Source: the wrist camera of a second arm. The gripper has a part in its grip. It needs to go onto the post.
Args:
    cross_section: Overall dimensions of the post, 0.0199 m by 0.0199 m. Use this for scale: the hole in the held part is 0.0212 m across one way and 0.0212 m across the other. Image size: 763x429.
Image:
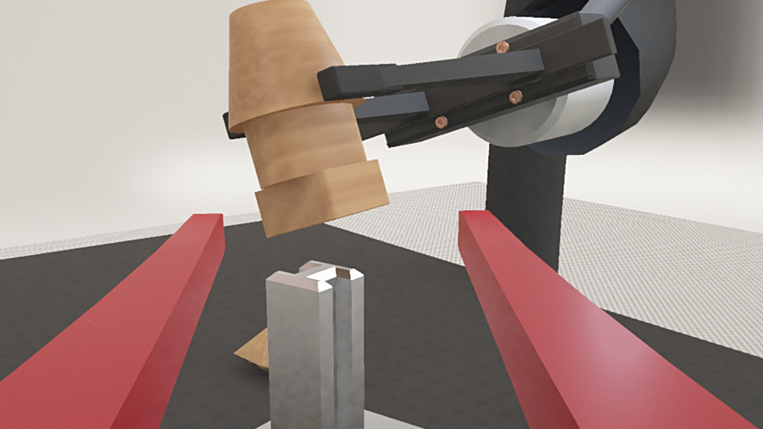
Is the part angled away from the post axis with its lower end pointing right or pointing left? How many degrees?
Right, 15°

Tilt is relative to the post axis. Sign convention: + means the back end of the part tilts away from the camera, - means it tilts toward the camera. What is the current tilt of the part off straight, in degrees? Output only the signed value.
+12

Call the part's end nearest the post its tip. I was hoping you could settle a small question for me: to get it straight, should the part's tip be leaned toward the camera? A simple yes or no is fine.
No

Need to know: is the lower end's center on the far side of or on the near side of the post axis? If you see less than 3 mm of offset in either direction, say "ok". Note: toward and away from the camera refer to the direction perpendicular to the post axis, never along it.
Far side

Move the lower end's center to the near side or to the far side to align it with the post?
Near side
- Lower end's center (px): [329, 220]
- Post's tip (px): [314, 270]
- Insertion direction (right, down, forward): [0.01, 0.97, 0.22]
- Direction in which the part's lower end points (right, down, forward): [0.27, 0.96, 0.02]
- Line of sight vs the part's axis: 90°
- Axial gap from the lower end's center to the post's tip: 13.5 mm
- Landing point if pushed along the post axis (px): [329, 265]
